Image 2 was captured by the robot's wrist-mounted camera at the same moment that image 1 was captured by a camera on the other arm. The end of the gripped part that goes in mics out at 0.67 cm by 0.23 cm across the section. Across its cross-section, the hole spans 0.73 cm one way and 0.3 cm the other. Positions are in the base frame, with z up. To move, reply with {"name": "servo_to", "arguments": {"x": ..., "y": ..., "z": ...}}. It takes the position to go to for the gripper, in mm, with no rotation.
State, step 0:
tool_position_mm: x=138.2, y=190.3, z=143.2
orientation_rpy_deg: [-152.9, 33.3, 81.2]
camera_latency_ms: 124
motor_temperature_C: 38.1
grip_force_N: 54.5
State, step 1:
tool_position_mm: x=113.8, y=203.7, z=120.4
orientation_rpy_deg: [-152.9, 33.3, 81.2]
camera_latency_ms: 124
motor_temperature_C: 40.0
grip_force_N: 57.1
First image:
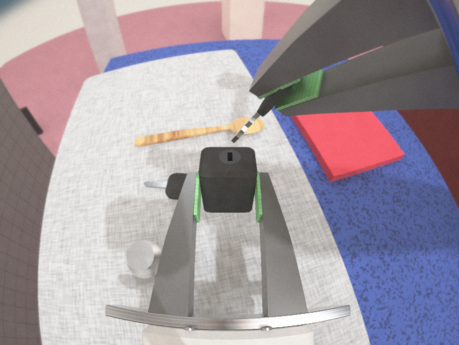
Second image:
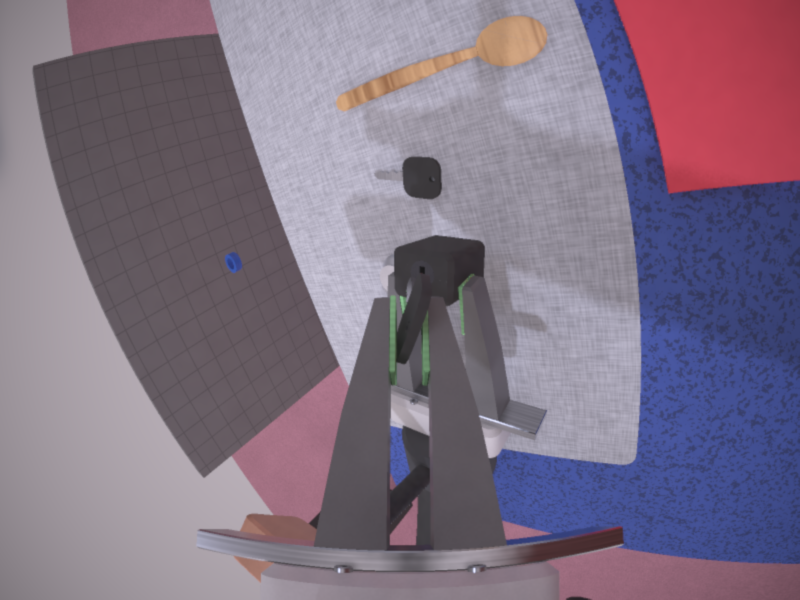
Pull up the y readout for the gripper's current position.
203.7
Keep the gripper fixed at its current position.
{"name": "servo_to", "arguments": {"x": 113.8, "y": 203.7, "z": 120.4}}
